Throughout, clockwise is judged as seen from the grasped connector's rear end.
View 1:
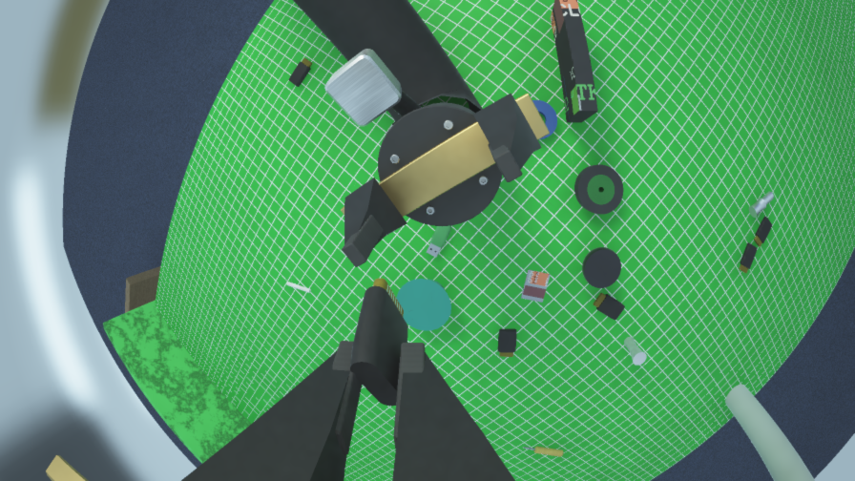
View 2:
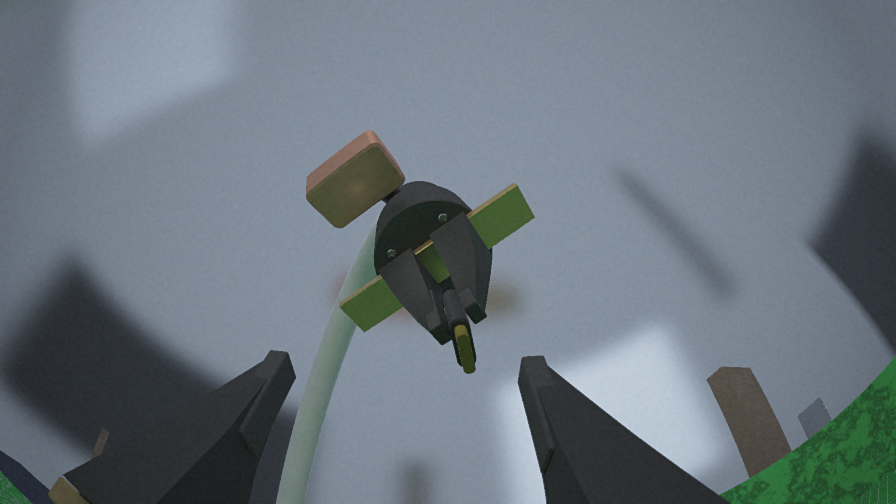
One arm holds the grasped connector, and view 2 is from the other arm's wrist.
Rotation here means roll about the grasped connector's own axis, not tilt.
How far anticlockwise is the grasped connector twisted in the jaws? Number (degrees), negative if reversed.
+22.2
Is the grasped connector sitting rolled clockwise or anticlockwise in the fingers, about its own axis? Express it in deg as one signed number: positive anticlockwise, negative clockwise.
+22.2
